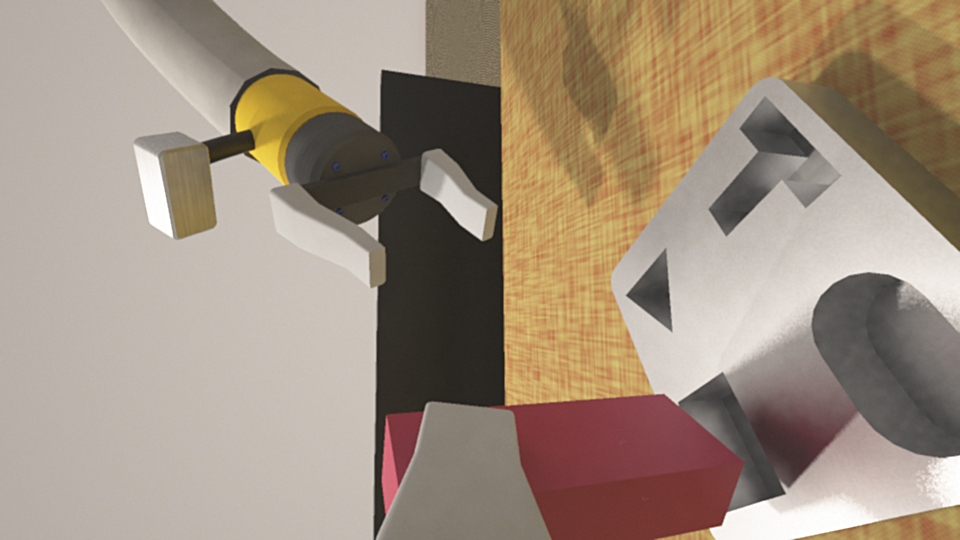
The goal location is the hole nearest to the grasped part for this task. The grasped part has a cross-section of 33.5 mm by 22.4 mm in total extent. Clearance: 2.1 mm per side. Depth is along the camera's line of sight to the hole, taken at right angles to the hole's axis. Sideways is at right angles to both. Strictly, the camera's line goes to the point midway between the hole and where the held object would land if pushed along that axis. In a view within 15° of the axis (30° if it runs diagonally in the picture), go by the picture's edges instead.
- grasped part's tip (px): (690, 454)
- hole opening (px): (724, 441)
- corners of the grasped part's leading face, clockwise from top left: (664, 393), (744, 462), (722, 526), (649, 448)
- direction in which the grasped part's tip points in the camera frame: [0.95, 0.03, 0.32]
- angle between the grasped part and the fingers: 72.4°
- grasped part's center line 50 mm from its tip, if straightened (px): (545, 471)
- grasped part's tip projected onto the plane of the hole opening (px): (729, 449)
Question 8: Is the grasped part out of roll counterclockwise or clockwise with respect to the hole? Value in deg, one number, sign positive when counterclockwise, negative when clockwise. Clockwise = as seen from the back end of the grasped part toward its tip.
+34.1
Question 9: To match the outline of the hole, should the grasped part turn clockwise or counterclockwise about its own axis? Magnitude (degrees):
clockwise, 34.1°
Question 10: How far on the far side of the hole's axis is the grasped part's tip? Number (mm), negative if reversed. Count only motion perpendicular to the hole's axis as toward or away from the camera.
-1.4
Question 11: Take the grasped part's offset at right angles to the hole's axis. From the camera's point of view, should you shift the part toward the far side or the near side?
The far side
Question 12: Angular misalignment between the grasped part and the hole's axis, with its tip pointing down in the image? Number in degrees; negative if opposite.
-0.4
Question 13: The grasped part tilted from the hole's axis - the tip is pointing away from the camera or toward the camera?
away
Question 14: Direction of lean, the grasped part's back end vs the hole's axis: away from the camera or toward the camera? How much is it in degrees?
toward, 1.5°
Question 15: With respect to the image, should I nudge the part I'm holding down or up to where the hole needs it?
up
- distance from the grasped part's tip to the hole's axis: 2.9 mm
